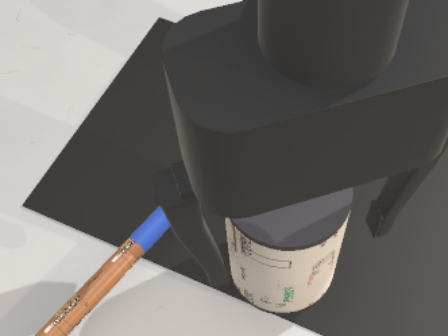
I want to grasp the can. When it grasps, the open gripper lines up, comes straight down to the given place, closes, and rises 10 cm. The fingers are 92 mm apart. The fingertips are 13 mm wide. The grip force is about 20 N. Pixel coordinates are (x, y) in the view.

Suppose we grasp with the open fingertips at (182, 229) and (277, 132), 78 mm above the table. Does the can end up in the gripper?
No.
